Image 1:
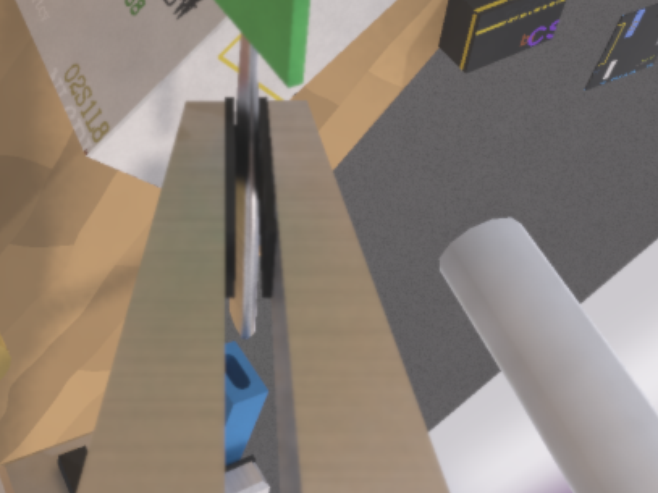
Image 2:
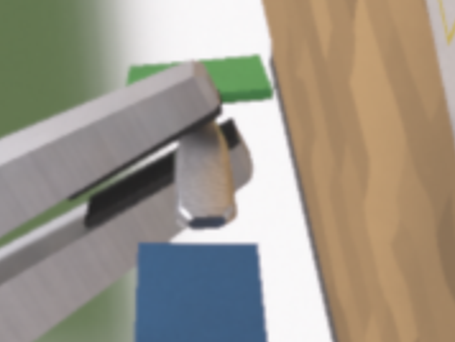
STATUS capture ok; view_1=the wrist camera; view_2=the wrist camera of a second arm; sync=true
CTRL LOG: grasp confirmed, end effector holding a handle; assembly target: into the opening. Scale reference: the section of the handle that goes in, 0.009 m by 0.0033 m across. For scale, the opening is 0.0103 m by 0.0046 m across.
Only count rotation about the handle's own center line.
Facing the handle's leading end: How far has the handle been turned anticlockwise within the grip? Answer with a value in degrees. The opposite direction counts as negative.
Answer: -24
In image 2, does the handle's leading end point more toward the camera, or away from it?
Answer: Toward
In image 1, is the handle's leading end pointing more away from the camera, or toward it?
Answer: Away
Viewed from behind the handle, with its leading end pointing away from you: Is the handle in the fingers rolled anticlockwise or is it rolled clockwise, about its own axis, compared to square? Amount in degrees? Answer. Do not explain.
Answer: 24 degrees anticlockwise
